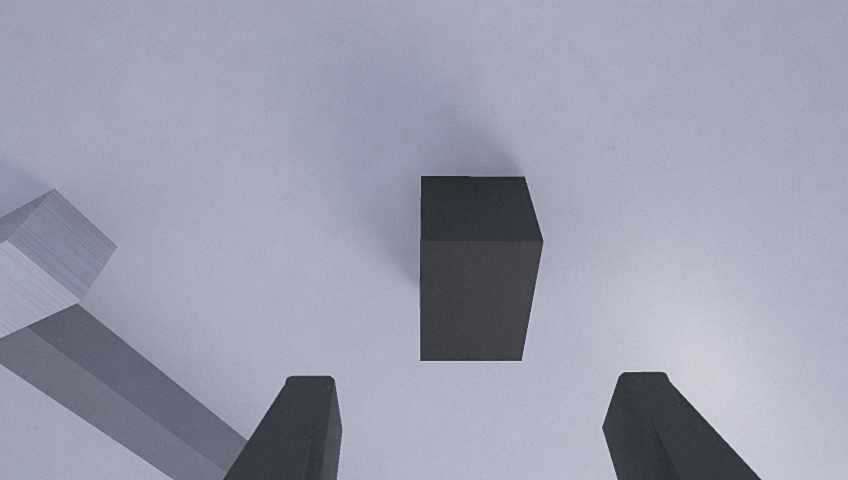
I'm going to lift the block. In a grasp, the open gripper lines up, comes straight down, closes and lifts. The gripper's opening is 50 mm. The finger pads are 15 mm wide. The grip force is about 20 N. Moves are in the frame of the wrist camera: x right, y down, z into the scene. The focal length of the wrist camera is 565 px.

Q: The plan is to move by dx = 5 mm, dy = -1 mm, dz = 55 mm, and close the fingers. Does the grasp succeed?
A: No
